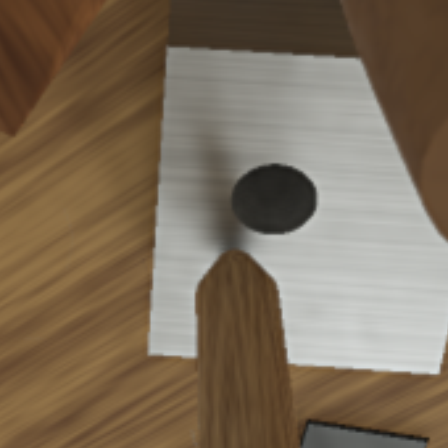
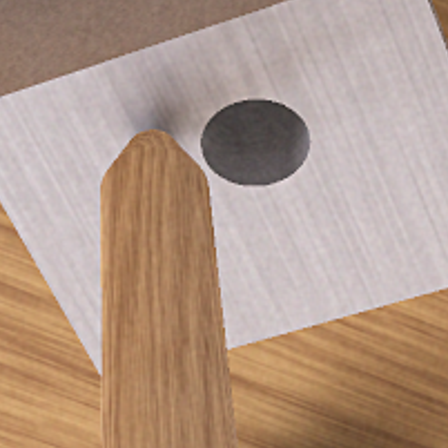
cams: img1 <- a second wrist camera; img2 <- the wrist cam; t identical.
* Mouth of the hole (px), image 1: [274, 200]
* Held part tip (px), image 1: [234, 264]
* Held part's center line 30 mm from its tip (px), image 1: [245, 400]
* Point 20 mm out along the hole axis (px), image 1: [282, 282]
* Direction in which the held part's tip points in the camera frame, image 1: [0.02, -0.43, 0.90]
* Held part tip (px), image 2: [152, 149]
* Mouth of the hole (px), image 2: [255, 143]
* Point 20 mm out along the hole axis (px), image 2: [268, 254]
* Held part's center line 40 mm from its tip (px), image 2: [167, 405]
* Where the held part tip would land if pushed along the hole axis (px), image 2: [152, 139]
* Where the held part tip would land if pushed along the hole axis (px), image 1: [234, 257]

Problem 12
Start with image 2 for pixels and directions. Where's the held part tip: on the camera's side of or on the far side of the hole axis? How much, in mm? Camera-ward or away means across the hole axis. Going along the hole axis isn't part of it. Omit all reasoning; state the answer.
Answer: Camera's side, 1.4 mm

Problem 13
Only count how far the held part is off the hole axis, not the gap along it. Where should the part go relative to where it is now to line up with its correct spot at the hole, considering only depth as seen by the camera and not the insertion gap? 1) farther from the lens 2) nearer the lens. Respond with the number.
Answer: 1

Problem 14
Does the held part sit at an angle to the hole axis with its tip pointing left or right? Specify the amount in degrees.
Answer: Left, 2 degrees

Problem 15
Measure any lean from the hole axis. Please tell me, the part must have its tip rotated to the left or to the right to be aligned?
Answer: To the right.

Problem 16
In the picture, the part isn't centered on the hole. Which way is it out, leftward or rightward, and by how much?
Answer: Leftward, 12.9 mm

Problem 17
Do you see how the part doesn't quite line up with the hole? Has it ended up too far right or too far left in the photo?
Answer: It's ended up too far left.
